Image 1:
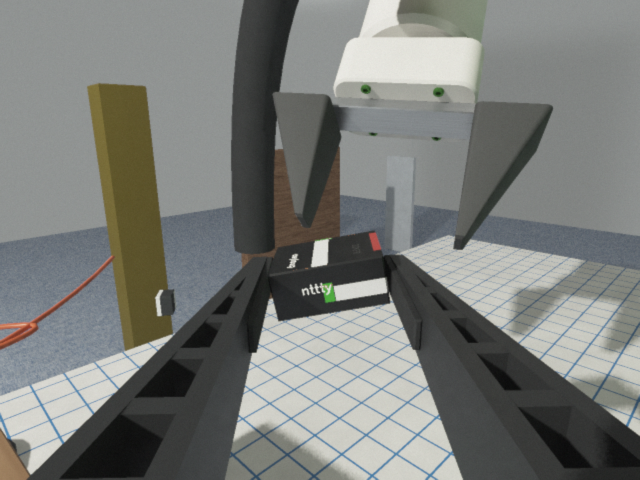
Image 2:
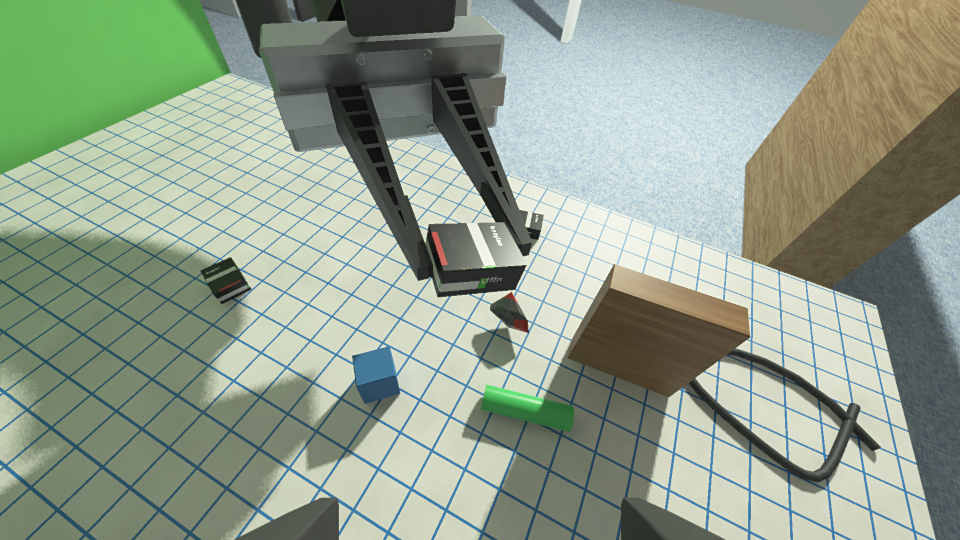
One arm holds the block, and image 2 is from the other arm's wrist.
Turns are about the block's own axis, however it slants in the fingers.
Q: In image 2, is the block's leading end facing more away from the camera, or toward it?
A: toward
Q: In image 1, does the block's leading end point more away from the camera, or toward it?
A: away
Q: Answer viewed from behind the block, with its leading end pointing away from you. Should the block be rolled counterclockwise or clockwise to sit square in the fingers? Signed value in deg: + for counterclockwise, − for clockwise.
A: -10
